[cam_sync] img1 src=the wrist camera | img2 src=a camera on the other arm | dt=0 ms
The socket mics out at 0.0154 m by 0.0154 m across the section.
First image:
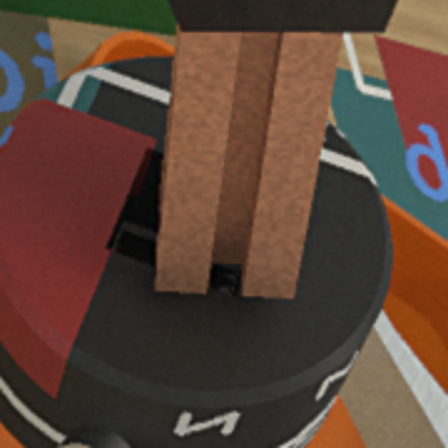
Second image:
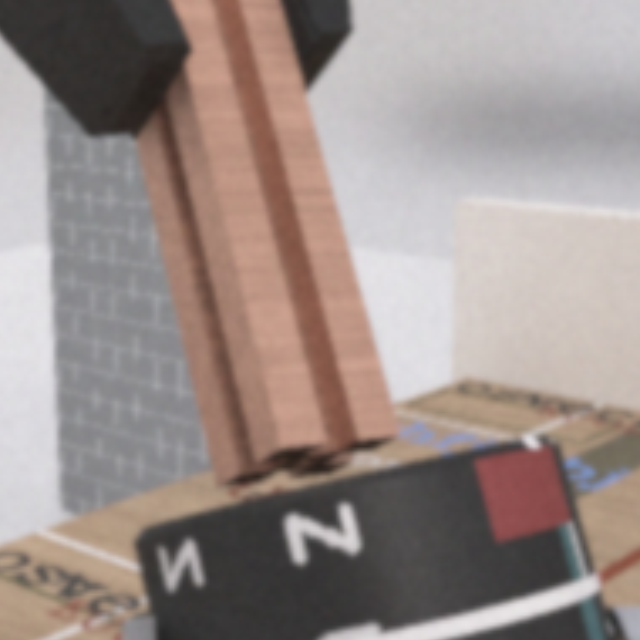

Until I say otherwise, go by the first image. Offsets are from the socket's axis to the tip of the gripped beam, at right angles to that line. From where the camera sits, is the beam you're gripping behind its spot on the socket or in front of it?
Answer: In front
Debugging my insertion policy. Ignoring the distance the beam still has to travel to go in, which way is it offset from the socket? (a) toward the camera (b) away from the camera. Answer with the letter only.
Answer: a
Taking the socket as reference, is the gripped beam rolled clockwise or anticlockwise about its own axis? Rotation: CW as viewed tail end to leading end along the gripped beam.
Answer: Anticlockwise
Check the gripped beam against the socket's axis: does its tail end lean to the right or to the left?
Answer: Left
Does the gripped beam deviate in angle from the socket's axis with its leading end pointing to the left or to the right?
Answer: Right
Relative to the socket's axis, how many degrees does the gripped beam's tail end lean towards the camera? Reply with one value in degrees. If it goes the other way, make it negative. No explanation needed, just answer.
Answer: -2.4
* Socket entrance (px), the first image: (189, 219)
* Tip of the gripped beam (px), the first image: (225, 239)
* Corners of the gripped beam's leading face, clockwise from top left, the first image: (161, 183), (291, 192), (293, 298), (154, 290)
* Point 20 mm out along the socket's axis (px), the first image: (228, 110)
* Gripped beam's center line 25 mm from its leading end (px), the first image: (247, 80)
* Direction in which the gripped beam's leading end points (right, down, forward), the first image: [-0.12, 0.78, 0.62]
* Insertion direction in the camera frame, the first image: [-0.25, 0.71, 0.66]
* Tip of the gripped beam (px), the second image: (307, 461)
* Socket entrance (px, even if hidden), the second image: (327, 486)
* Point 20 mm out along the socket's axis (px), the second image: (284, 314)
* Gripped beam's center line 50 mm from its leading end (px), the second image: (204, 61)
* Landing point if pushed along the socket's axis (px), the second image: (314, 488)
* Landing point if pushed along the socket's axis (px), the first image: (219, 254)
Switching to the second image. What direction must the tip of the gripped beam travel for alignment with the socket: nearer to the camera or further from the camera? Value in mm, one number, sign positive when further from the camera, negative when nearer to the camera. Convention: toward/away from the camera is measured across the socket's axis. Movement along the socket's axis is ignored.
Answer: 5
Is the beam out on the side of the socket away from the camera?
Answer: No
